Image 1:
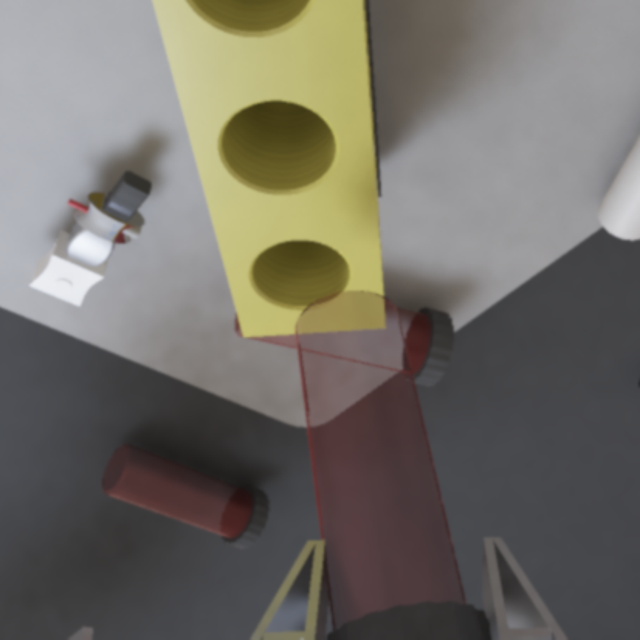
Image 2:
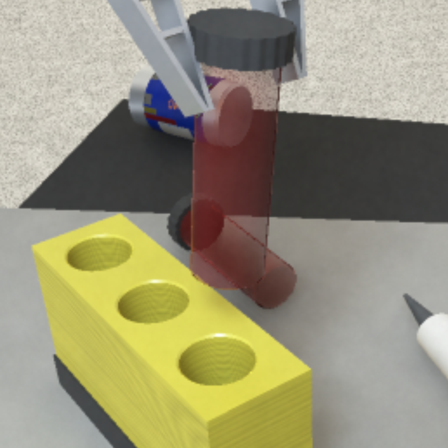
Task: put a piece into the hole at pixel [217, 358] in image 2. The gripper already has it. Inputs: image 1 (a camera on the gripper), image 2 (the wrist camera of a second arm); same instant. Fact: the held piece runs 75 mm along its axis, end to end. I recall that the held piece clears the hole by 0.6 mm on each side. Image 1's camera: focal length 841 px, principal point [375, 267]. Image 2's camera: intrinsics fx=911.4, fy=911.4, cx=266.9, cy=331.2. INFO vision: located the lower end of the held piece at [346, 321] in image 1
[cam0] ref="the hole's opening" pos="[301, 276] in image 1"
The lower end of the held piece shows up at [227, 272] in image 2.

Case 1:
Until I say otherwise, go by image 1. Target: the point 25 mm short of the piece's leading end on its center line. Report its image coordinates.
[364, 419]
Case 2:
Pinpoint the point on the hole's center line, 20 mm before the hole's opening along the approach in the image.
[299, 341]
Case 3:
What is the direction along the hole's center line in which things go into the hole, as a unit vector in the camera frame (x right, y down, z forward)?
[-0.04, -0.73, 0.68]
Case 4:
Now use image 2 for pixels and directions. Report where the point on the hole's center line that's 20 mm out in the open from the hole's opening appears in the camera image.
[212, 306]
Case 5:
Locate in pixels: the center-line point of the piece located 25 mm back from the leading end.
[231, 198]
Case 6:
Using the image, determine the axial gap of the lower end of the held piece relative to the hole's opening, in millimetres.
22
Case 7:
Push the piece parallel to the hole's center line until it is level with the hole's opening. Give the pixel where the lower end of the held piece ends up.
[231, 330]
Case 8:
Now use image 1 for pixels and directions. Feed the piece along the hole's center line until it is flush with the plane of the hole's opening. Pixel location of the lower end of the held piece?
[345, 247]
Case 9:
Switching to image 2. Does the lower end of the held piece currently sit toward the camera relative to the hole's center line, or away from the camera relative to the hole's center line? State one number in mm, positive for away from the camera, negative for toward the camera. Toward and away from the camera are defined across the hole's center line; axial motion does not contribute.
+14
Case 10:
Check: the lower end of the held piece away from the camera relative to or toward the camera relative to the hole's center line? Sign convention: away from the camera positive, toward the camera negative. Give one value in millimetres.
+14
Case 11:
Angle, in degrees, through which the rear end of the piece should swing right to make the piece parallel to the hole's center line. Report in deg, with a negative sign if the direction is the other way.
-7
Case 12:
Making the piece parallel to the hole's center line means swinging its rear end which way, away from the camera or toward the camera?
toward
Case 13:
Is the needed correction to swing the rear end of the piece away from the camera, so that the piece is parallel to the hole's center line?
no
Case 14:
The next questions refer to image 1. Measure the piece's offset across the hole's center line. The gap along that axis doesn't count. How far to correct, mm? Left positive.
11 mm
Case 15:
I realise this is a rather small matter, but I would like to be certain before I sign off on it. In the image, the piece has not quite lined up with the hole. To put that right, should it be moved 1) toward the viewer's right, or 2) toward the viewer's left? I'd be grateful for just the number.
2
